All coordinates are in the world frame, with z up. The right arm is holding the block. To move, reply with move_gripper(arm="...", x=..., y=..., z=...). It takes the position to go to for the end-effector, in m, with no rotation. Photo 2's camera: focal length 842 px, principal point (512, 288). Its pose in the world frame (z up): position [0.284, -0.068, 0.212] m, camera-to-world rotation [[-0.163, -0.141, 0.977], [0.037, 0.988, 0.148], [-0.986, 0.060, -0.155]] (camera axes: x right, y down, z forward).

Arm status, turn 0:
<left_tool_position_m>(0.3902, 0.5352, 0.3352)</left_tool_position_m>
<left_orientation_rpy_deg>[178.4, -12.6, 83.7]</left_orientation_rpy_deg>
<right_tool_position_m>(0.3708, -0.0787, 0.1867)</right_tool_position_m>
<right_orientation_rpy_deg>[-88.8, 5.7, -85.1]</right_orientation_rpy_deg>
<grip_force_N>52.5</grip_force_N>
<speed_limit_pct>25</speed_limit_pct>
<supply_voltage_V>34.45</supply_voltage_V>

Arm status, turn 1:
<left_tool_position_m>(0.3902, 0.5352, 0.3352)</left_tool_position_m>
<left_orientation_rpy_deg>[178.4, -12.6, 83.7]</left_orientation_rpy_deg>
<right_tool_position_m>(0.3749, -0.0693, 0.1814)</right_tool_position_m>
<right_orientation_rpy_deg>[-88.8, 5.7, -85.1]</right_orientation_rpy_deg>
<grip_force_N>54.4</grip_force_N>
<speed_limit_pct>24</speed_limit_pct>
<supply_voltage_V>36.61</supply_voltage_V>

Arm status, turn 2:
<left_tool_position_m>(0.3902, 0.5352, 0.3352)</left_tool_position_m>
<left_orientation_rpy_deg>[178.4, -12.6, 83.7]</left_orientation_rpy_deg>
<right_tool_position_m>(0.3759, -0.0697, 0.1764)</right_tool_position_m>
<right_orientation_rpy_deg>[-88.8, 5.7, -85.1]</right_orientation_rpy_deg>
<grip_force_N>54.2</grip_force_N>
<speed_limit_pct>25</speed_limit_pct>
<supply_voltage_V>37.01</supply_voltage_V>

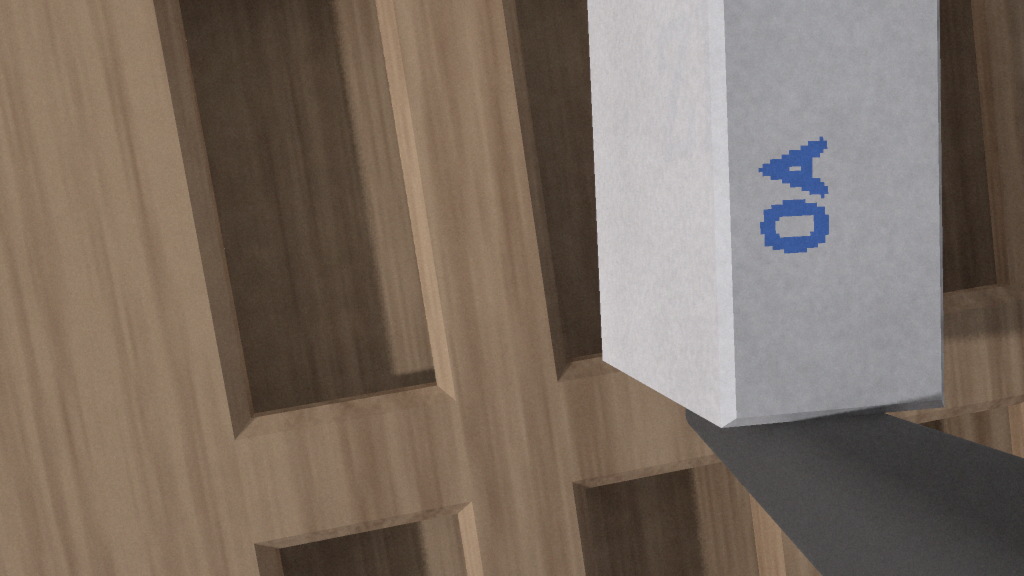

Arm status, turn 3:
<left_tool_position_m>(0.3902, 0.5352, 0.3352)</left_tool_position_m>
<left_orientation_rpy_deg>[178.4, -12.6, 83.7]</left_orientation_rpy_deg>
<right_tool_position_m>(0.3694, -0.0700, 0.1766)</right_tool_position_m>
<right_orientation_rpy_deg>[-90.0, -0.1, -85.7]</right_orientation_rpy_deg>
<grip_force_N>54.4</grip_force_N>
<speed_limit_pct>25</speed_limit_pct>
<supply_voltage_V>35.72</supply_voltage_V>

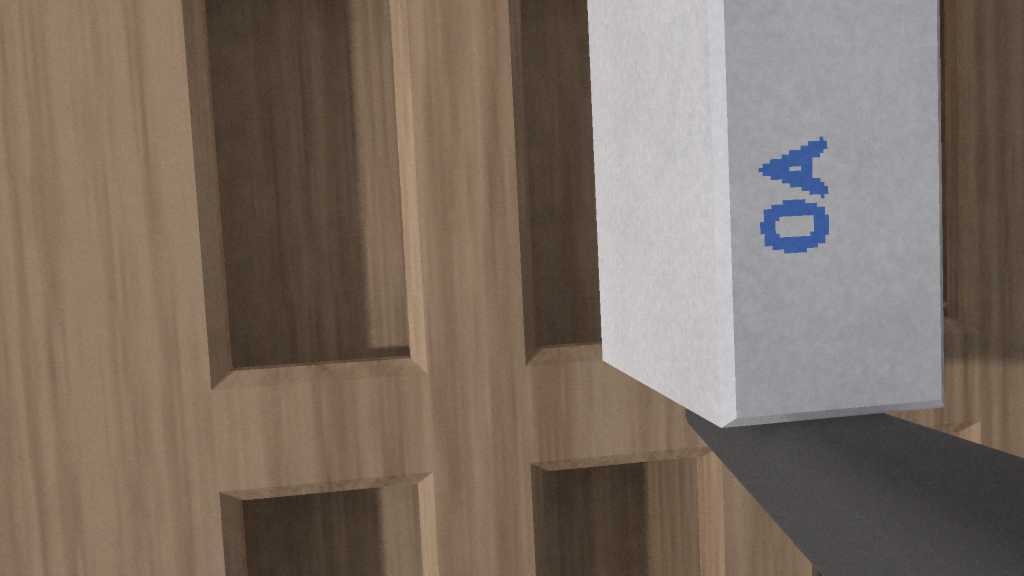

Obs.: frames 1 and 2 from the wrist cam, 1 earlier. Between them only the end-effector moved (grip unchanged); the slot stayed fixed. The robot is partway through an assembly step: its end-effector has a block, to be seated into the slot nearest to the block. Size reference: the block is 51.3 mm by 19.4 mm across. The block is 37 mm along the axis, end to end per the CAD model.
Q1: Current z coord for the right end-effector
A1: 0.1766

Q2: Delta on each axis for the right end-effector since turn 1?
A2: (-0.0055, -0.0007, -0.0048)

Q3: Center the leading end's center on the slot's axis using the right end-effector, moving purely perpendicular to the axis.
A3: move_gripper(arm="right", x=0.3695, y=-0.0716, z=0.1792)
